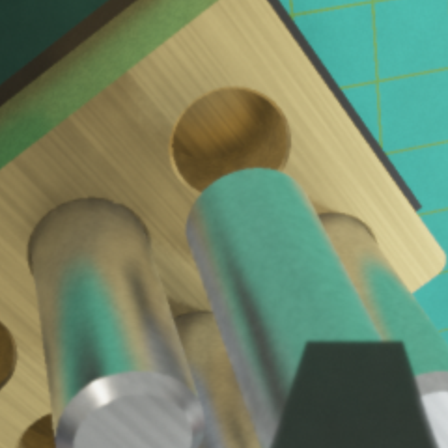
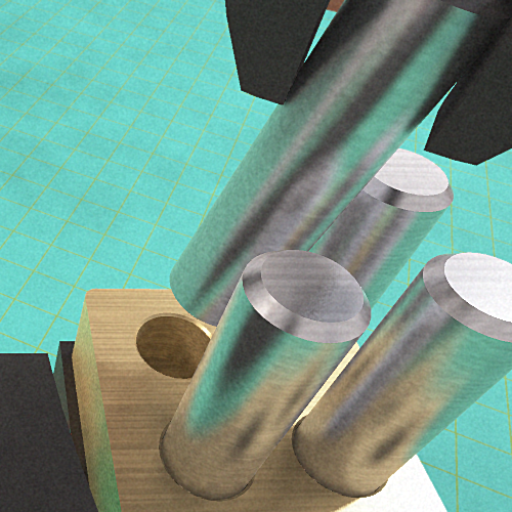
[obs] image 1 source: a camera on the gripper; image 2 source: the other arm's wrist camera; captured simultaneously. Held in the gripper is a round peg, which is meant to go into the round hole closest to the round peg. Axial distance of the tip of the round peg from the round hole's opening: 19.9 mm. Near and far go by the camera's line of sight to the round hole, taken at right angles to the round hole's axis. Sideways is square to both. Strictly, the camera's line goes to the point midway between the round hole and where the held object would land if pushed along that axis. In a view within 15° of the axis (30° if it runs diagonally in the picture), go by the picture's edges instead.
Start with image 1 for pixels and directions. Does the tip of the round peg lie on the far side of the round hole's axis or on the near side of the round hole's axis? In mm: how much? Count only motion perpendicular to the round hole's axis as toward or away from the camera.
far side, 1.2 mm
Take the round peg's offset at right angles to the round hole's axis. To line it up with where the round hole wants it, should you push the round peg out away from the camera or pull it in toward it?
Pull in
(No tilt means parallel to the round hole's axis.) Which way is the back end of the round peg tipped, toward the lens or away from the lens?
Away from the lens
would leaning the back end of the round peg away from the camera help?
no
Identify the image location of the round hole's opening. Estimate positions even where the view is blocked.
(231, 146)
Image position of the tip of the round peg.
(245, 214)
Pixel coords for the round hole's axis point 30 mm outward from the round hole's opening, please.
(277, 229)
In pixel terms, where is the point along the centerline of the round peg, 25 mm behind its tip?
(294, 326)
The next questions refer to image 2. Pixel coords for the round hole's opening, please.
(176, 344)
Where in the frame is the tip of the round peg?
(207, 297)
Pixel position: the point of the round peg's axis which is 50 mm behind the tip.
(365, 86)
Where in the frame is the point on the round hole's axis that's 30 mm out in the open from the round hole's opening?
(215, 251)
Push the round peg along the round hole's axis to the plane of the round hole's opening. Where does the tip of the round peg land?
(181, 355)
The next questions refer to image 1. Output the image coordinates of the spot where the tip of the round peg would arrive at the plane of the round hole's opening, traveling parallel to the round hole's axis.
(217, 160)
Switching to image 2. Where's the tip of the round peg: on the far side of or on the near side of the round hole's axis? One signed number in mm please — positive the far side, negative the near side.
-2.4
